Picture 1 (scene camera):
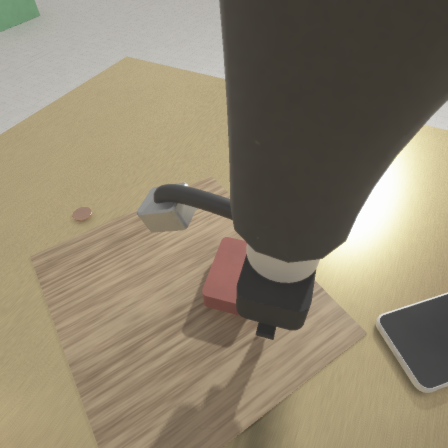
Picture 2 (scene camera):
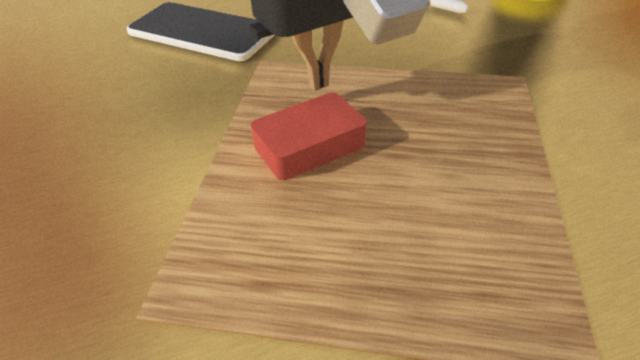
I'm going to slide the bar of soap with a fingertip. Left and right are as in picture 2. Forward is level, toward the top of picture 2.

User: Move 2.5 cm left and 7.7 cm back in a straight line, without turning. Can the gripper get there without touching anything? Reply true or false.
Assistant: false
